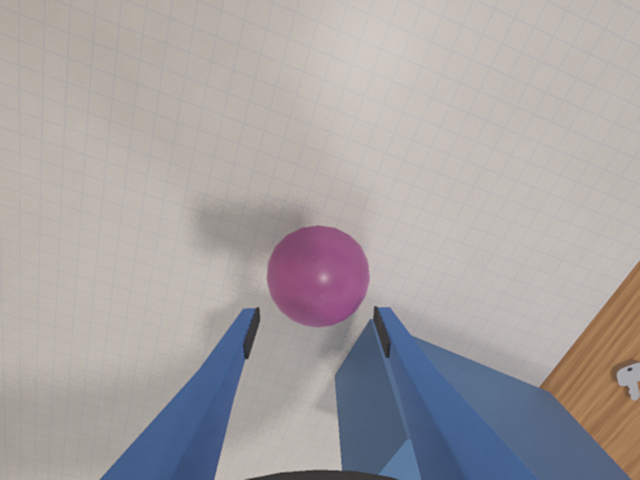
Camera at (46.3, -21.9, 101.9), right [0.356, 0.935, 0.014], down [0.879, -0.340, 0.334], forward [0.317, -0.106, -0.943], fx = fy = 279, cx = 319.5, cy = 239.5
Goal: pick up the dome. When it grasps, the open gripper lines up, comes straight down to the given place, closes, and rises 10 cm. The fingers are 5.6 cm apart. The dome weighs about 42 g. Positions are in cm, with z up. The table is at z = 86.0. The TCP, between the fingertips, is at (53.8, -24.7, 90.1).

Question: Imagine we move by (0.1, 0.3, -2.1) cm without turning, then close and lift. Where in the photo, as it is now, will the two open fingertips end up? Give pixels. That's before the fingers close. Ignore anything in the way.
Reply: (273, 291) and (372, 290)

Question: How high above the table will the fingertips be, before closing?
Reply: 2.0 cm

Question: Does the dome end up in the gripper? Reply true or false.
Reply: false

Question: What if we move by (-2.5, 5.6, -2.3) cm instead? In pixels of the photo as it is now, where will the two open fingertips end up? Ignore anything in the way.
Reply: (346, 216) and (452, 215)

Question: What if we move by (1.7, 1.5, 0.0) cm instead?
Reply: (301, 331) and (411, 330)
